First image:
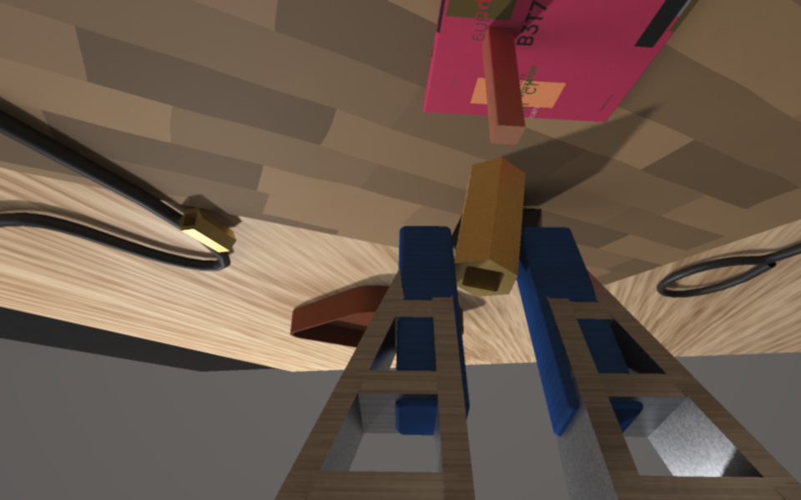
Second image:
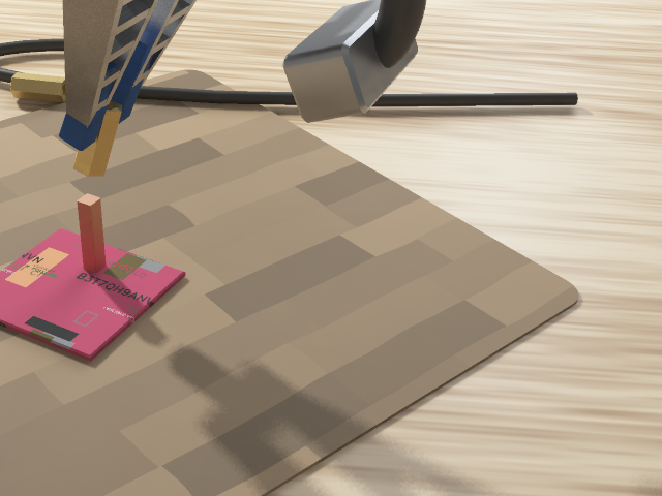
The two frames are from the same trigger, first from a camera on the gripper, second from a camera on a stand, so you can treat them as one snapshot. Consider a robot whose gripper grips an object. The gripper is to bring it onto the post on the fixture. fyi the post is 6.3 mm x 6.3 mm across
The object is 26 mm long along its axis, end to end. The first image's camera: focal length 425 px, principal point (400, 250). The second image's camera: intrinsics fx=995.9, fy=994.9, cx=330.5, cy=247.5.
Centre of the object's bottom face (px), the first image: (495, 179)
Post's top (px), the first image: (507, 135)
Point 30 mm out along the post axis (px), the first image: (520, 258)
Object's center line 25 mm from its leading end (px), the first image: (483, 273)
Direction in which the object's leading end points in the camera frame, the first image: [0.22, -0.79, 0.57]
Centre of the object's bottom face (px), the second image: (89, 169)
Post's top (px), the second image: (88, 199)
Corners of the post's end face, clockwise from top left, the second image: (76, 200), (87, 193), (101, 198), (90, 205)
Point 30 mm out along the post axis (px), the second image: (82, 126)
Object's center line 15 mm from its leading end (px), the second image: (98, 132)
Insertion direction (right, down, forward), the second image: [-0.06, 0.83, 0.55]
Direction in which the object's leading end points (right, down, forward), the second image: [-0.34, 0.84, 0.43]
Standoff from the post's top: 10.9 mm
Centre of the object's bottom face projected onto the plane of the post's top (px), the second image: (91, 194)
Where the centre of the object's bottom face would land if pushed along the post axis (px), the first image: (492, 138)

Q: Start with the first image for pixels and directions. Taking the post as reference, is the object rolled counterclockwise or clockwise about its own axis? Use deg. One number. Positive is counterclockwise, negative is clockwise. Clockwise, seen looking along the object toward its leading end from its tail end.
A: 4.2

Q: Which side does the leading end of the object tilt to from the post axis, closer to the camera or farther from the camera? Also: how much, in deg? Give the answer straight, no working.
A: Farther, 15.5°

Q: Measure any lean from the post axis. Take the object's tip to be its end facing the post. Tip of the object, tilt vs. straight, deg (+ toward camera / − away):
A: -15.5°

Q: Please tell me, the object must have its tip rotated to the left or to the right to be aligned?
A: To the left.

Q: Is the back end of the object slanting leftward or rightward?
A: It slants leftward.

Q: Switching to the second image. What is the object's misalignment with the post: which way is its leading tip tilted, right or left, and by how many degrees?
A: Left, 17.4 degrees

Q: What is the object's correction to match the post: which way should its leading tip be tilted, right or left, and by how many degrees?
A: Right, 17.4 degrees
